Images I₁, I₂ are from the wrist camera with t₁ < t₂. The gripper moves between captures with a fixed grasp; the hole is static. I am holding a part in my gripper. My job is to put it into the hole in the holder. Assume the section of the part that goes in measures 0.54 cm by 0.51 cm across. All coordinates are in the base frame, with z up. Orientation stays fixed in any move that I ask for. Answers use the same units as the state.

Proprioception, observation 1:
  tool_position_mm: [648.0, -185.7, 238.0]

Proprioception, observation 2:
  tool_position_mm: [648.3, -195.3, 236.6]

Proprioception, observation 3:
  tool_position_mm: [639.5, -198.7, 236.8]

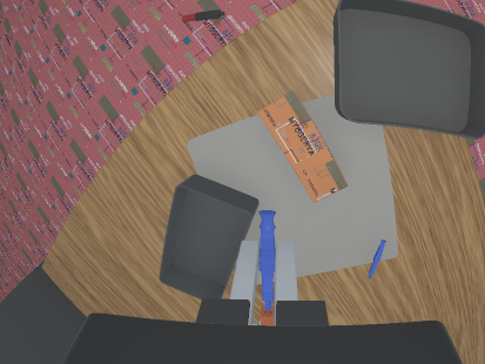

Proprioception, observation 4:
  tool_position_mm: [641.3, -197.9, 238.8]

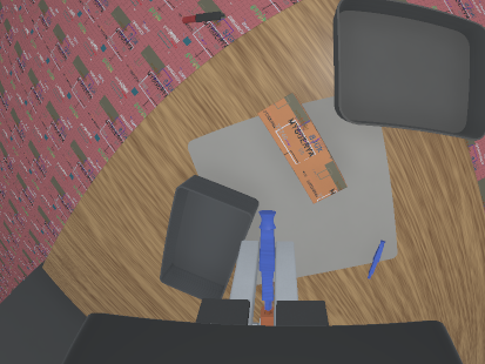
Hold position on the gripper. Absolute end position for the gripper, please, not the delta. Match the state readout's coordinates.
[641.3, -197.9, 238.8]
